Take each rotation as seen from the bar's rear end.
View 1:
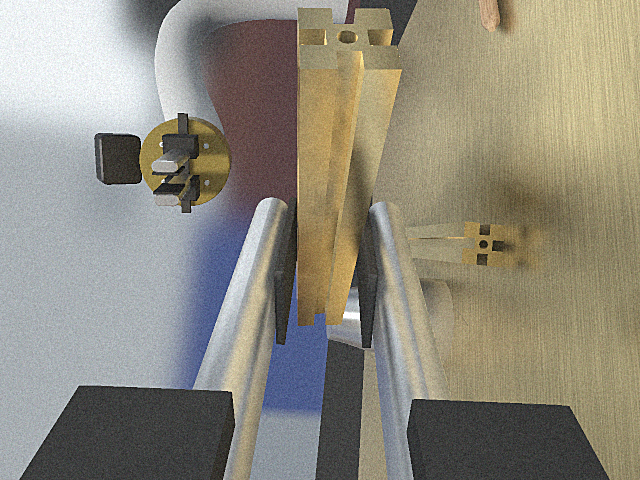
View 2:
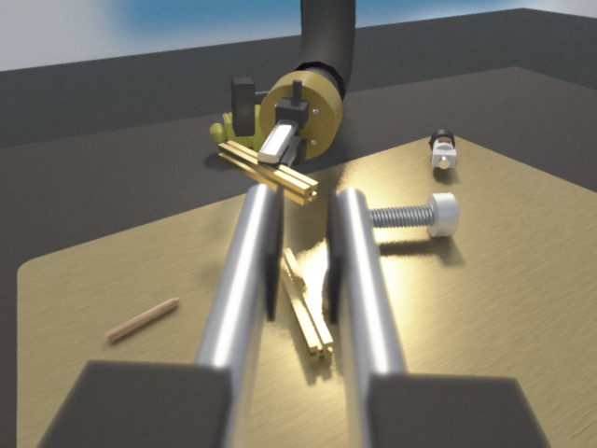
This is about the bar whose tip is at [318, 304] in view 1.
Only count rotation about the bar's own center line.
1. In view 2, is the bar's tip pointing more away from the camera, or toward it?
toward

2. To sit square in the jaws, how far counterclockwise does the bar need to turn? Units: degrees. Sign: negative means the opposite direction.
-5
